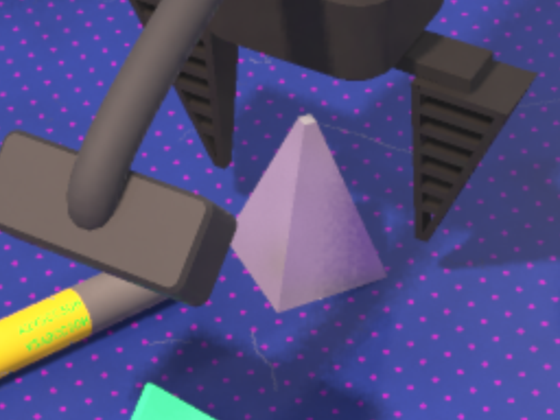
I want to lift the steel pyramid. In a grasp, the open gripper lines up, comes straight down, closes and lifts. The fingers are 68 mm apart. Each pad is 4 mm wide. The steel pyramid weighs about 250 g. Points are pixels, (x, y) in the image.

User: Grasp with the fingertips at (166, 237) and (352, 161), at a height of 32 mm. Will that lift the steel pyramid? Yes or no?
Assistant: Yes
